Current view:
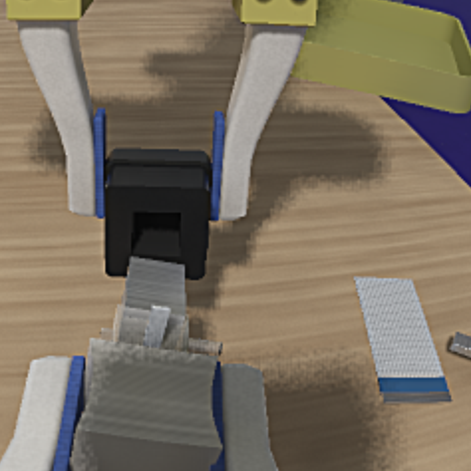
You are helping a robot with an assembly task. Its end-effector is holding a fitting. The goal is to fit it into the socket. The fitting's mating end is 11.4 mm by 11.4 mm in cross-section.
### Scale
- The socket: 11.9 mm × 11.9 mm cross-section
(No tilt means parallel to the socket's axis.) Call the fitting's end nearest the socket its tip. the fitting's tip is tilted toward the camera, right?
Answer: yes
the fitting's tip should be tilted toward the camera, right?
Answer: no
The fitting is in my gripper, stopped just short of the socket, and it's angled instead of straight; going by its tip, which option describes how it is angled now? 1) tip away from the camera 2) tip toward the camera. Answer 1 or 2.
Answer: 2
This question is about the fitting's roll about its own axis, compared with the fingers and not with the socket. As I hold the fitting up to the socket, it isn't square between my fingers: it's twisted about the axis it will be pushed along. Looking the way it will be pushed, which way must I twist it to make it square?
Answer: Counterclockwise
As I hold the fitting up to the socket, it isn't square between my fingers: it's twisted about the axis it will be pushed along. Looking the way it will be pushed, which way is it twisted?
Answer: Clockwise
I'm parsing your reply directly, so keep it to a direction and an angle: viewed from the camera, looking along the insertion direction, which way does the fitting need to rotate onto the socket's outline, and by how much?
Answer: counterclockwise 9.3°
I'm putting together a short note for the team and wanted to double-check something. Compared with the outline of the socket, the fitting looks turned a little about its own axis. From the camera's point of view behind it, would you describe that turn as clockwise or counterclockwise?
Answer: Clockwise
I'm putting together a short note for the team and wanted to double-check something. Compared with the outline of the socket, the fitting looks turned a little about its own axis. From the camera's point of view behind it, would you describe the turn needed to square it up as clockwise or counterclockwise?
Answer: Counterclockwise
